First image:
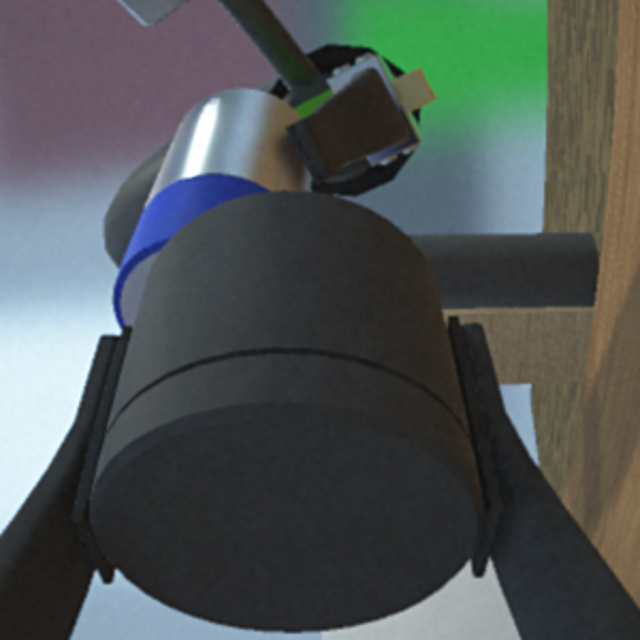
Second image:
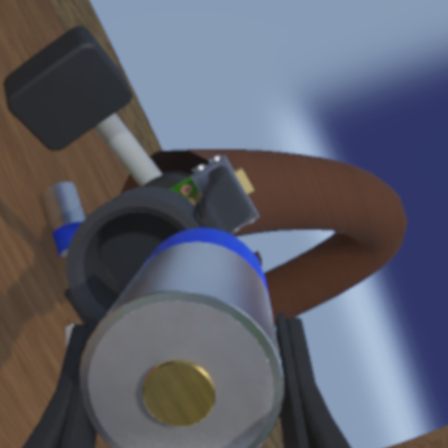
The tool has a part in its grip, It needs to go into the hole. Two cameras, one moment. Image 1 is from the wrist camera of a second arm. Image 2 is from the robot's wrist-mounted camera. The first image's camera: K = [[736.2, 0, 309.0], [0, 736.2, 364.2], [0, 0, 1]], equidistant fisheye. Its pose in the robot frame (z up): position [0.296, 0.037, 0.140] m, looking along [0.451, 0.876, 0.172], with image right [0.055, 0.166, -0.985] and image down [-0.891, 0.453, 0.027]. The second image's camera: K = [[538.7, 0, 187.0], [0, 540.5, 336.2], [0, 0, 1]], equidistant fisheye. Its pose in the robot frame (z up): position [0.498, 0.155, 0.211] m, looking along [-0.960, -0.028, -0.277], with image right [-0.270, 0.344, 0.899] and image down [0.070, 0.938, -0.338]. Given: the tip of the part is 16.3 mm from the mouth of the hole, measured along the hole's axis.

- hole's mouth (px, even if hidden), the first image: (291, 321)
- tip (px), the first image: (203, 315)
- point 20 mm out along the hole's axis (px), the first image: (292, 246)
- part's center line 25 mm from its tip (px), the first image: (223, 234)
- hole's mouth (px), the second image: (137, 269)
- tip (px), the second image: (203, 289)
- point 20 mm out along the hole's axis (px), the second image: (128, 287)
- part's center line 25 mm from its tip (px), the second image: (196, 319)
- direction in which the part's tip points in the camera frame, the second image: [0.09, -0.35, 0.93]
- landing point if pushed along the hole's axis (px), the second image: (203, 275)
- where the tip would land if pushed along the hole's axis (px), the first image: (193, 380)
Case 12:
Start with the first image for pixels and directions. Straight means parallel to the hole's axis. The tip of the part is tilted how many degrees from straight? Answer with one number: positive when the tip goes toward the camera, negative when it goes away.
-2°
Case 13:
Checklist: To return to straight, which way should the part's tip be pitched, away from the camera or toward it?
The tip should be pitched 2° toward the camera.
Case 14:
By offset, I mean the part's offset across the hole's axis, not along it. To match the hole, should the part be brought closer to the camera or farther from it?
Closer
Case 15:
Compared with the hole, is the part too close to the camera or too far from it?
Too far
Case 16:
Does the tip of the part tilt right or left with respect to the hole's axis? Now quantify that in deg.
left, 3°
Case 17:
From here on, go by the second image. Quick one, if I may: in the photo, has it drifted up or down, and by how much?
Down, 1.5 mm
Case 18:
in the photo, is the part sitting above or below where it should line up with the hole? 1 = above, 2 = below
2
